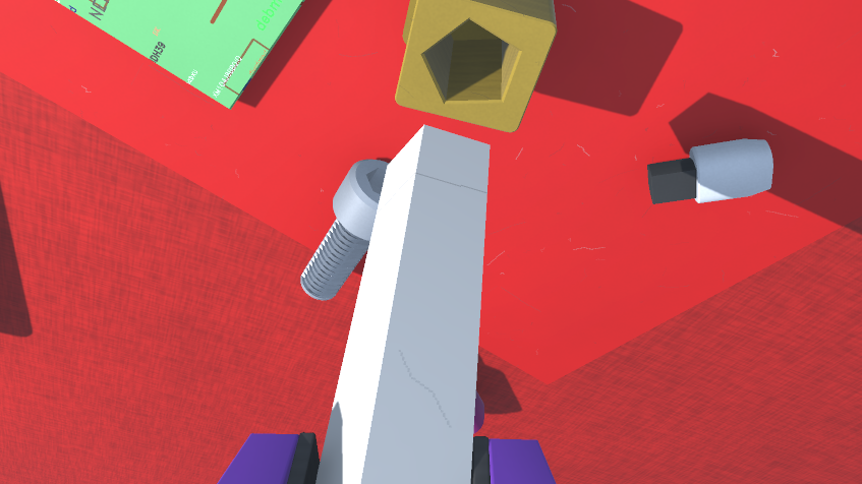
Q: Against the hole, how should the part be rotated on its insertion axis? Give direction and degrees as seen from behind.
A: Clockwise 14°

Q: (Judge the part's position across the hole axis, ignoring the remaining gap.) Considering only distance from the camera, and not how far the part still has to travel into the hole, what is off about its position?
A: It is too far from the camera

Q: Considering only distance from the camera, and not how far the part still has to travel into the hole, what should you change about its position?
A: Move it closer to the camera

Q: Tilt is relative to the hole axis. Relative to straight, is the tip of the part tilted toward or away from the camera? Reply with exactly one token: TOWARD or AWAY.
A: TOWARD

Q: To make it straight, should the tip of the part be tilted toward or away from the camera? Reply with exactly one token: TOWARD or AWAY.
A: AWAY

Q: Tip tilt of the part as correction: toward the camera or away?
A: As correction, the tip should be tilted 3° away from the camera.

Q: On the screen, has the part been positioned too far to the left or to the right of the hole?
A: It has been positioned too far to the left.
